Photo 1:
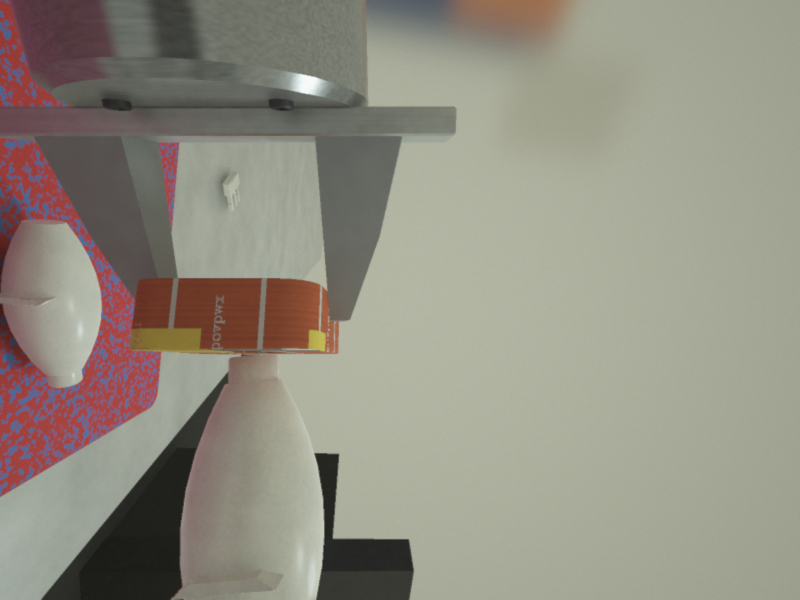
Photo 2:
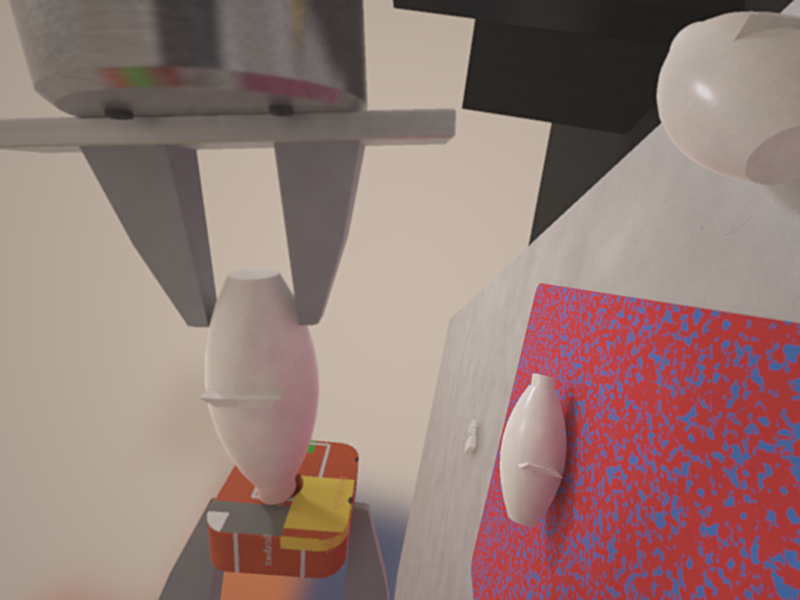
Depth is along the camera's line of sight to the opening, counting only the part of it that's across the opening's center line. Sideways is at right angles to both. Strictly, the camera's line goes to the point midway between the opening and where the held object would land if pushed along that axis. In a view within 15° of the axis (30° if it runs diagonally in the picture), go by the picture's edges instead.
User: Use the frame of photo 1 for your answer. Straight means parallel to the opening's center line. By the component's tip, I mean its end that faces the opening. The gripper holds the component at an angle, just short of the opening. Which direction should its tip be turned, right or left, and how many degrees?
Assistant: Right, 5 degrees
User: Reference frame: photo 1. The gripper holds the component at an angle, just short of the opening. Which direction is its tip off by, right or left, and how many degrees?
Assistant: Left, 5 degrees
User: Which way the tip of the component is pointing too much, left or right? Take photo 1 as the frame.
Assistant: It points too much to the left.
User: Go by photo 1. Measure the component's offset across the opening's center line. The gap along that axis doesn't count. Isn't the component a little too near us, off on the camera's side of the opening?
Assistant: Yes
